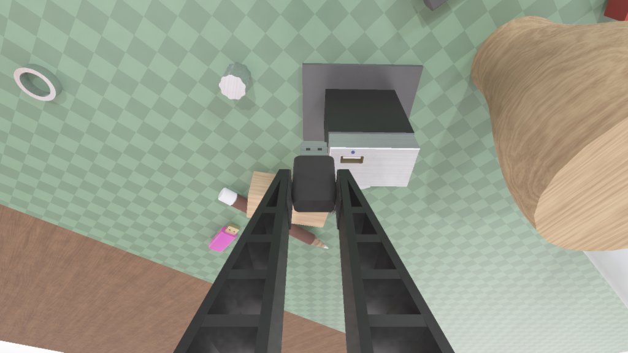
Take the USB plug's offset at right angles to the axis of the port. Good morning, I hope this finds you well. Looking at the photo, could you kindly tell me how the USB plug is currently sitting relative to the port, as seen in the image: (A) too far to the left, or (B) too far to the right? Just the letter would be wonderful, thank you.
A
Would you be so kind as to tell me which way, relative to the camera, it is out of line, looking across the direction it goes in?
Toward the camera
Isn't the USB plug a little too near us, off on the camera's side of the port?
Yes
